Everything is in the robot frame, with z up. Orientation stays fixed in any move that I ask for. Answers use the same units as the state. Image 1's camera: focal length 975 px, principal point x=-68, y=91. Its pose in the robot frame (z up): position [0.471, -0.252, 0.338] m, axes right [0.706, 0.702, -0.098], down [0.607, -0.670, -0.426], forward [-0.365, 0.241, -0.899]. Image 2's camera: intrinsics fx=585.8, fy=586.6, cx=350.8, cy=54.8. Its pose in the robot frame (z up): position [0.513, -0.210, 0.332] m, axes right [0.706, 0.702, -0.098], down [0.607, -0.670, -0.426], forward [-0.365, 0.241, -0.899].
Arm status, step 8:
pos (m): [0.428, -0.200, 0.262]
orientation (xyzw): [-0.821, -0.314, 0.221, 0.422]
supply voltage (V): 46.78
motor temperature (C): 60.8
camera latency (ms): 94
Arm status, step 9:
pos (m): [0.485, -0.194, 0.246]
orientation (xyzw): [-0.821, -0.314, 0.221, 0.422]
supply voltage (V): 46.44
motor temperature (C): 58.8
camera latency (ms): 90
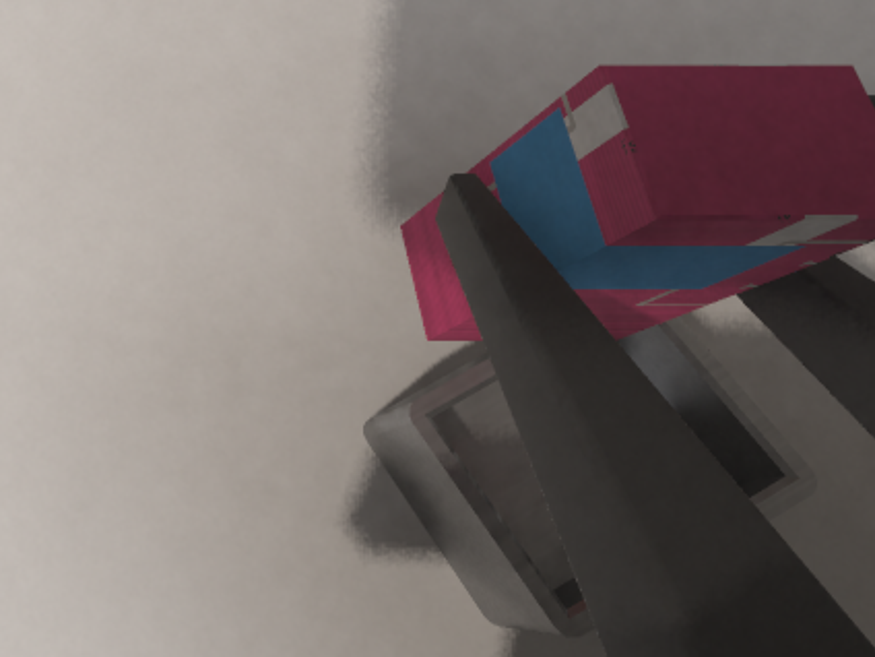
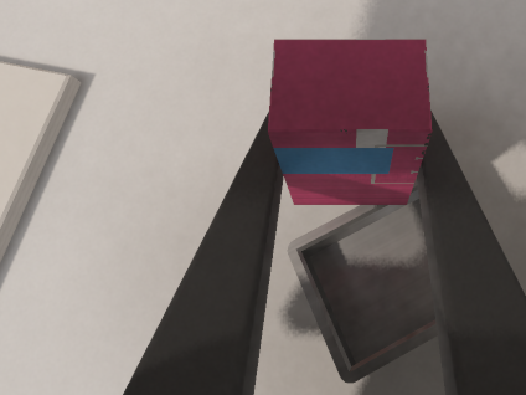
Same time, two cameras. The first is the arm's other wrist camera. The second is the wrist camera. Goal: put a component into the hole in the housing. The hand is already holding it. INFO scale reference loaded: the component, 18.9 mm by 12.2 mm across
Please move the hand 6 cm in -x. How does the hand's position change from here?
[-0.060, 0.000, 0.000]
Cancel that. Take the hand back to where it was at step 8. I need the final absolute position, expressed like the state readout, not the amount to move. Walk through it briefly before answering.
Now at [0.485, -0.194, 0.246]
Move by [-0.057, -0.006, 0.016]
x: 0.485 - 0.057 = 0.428
y: -0.194 - 0.006 = -0.200
z: 0.246 + 0.016 = 0.262
=> [0.428, -0.200, 0.262]
